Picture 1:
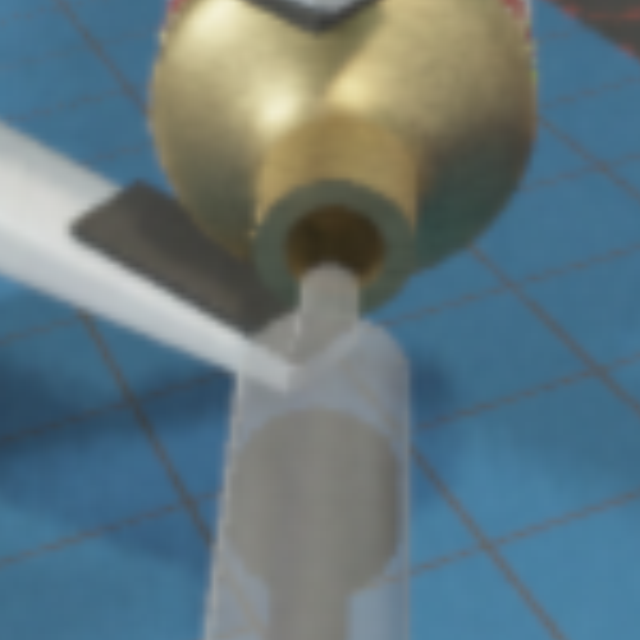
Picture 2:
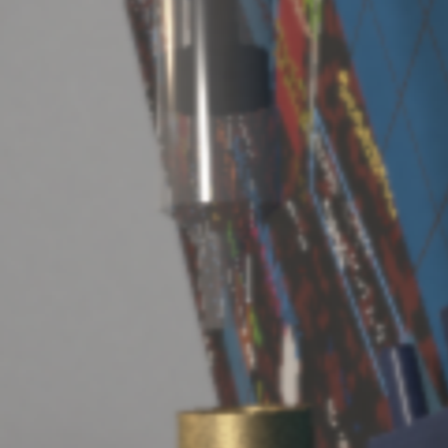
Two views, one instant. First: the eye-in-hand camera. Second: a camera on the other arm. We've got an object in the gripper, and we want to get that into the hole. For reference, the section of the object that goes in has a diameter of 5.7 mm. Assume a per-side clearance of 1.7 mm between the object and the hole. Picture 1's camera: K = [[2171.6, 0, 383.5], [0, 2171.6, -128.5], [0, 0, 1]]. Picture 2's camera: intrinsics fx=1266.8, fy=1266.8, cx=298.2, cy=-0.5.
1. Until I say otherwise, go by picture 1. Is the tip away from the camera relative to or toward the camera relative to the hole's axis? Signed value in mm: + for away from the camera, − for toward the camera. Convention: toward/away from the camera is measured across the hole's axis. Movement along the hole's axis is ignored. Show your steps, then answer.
Picture 1: tip at (330, 288), hole at (335, 250)
Picture 2: tip at (225, 328), hole at (244, 409)
Let g be the gap along the axis, d the offset away from picture 1's camera, and s the offset to the right in picture 1
s ≈ -0.2 mm
In picture 1 it looks 3.2 mm out along the axis: 0.54 g + 0.84 d = 3.2
In picture 2 it looks 8.4 mm out along the axis: 1.0 g + 0.06 s = 8.4
Solving: g = 8.4 mm, d = -1.6 mm
So: -1.6
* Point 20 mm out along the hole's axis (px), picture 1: (325, 388)
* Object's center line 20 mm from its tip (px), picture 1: (320, 437)
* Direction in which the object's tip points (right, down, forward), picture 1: [0.02, -0.39, 0.92]
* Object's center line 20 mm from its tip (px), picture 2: (218, 145)
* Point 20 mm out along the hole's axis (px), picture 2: (236, 220)
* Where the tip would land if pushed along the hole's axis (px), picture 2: (228, 410)
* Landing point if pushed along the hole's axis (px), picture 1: (333, 233)
